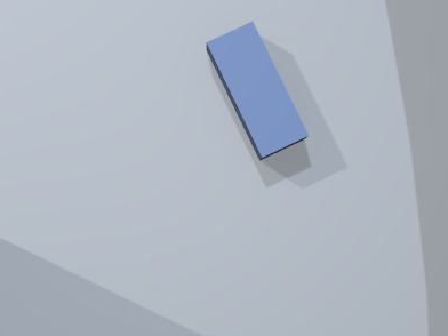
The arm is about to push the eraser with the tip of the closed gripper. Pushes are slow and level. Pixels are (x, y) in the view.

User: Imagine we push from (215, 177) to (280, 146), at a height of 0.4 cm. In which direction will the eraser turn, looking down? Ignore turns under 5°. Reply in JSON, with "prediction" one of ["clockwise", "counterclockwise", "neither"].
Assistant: {"prediction": "counterclockwise"}
